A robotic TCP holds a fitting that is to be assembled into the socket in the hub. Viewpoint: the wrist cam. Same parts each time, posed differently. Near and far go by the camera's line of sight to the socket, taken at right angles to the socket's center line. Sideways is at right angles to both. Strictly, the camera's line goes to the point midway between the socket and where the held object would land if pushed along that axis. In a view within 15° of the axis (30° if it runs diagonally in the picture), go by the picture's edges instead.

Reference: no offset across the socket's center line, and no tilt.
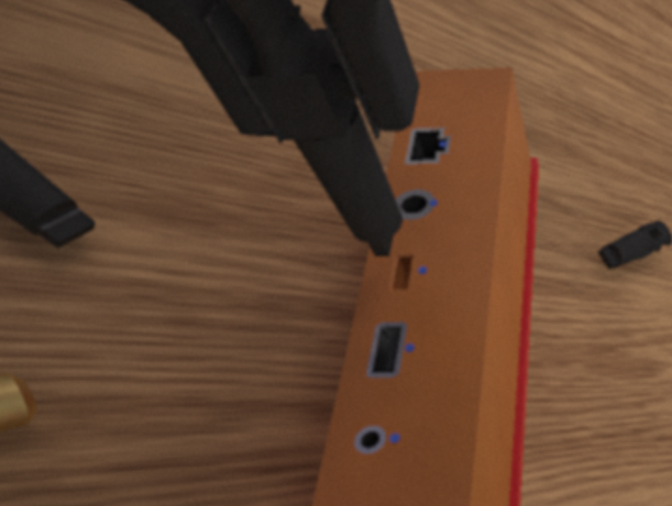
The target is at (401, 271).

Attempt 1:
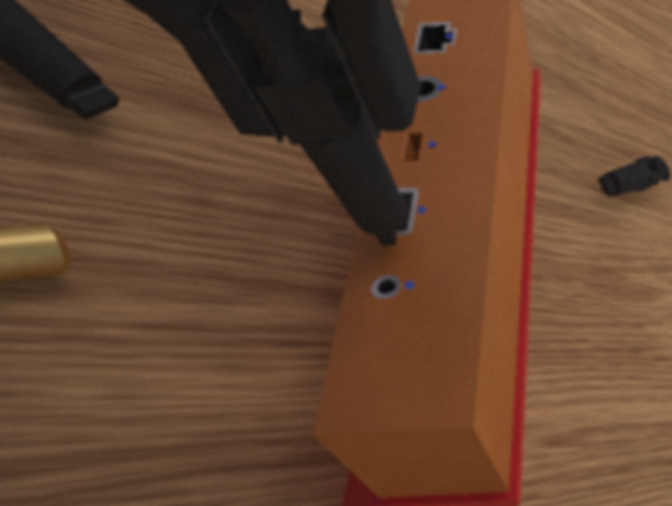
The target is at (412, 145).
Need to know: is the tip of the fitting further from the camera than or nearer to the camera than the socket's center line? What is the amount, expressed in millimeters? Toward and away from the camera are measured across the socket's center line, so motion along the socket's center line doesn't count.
nearer, 26.0 mm

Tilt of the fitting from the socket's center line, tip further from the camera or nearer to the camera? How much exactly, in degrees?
further, 5 degrees

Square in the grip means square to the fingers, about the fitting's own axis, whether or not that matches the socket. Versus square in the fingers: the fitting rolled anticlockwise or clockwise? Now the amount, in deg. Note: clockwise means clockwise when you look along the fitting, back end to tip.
anticlockwise, 7 degrees

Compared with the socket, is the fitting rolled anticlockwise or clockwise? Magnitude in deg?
anticlockwise, 7 degrees

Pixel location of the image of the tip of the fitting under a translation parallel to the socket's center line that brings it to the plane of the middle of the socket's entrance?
(392, 234)

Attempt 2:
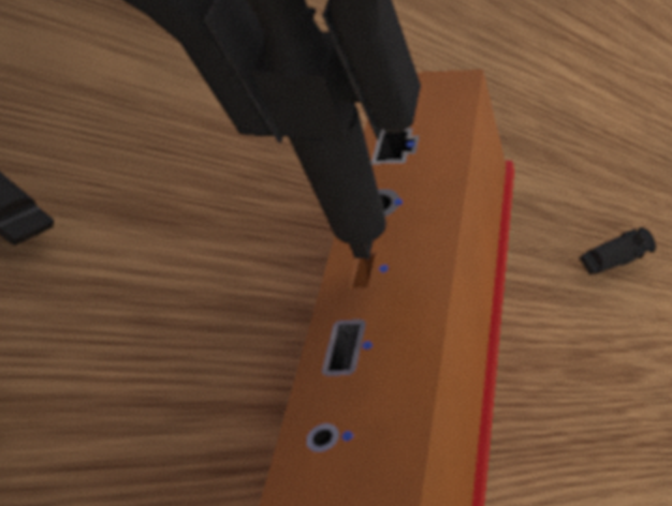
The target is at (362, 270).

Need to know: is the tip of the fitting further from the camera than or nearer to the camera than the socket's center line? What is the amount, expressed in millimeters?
nearer, 2.6 mm

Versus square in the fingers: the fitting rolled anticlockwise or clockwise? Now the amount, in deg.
0 degrees

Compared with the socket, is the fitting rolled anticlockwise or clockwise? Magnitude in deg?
0 degrees

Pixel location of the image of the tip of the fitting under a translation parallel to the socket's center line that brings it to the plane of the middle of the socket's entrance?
(380, 271)

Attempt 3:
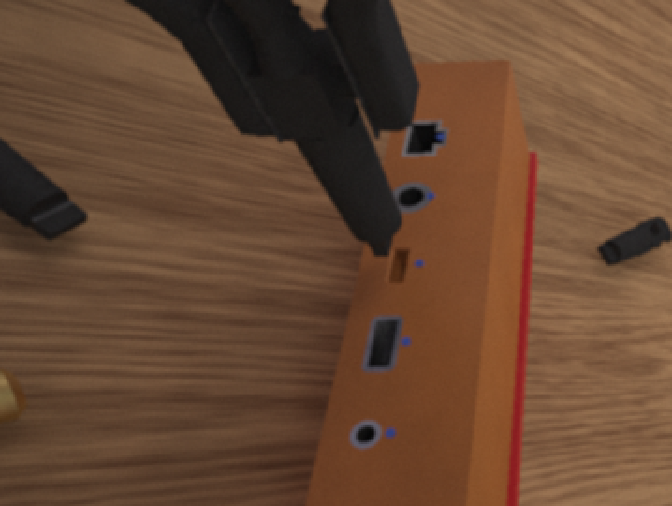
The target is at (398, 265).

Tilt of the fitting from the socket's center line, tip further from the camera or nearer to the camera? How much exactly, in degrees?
0 degrees

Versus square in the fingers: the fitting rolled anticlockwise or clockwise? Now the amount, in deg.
0 degrees

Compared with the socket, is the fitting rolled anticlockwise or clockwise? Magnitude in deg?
0 degrees

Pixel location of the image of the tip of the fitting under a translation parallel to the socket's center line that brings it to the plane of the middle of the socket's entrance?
(398, 265)

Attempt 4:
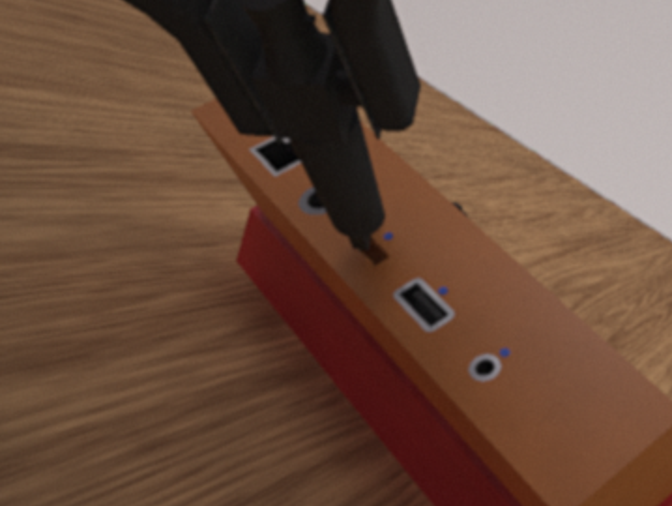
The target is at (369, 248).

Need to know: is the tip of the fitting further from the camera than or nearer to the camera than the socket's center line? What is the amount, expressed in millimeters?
further, 2.6 mm

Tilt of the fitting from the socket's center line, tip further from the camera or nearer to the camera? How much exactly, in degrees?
further, 8 degrees

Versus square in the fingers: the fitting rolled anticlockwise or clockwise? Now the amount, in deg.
clockwise, 2 degrees

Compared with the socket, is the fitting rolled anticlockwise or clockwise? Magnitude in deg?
clockwise, 42 degrees

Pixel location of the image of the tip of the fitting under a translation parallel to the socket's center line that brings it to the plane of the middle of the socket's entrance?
(368, 240)

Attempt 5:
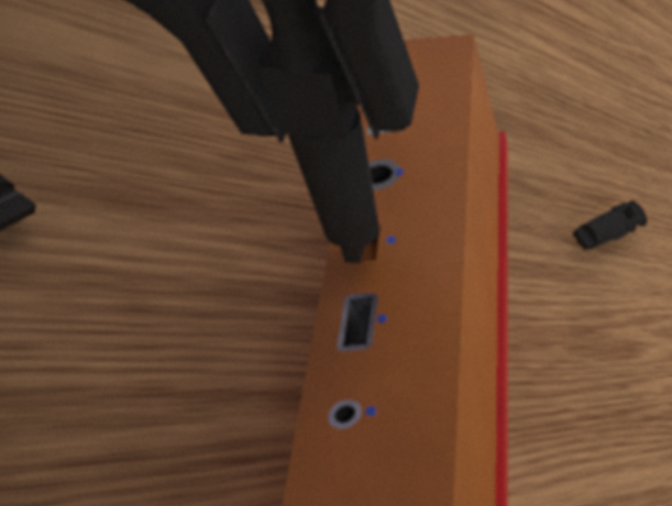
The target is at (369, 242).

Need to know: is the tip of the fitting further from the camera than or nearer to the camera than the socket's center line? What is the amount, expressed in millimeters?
nearer, 2.4 mm

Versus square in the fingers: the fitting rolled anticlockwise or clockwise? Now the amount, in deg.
0 degrees

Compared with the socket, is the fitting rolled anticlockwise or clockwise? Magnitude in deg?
clockwise, 4 degrees

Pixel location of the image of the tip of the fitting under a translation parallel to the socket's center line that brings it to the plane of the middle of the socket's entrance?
(360, 254)

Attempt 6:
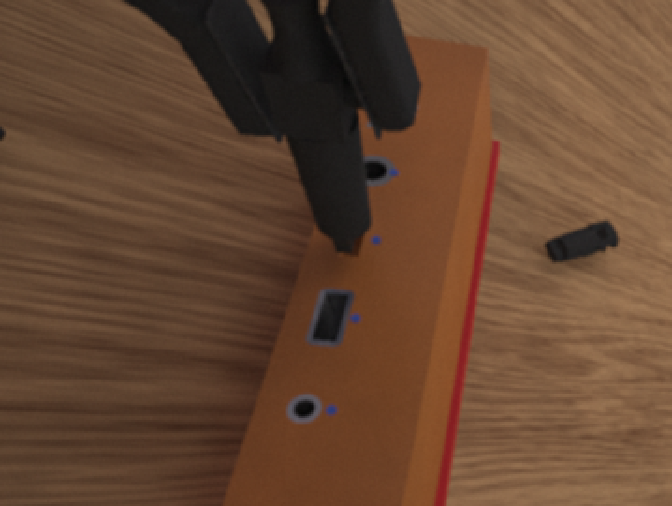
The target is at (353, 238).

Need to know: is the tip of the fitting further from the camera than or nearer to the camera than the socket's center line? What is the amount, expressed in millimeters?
nearer, 2.5 mm

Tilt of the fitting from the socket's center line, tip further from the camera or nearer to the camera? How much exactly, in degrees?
further, 2 degrees

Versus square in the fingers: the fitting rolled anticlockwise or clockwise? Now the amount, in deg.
0 degrees

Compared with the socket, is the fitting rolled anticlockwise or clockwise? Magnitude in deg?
anticlockwise, 2 degrees

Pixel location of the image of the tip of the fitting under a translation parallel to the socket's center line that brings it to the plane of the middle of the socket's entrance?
(351, 247)
